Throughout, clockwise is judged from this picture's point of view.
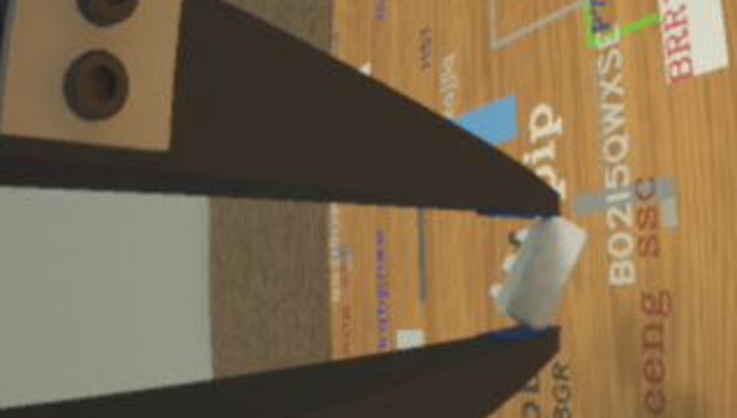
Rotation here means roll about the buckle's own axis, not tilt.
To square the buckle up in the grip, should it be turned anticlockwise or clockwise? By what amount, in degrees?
Anticlockwise, 26°
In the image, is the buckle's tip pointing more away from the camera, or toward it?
Away
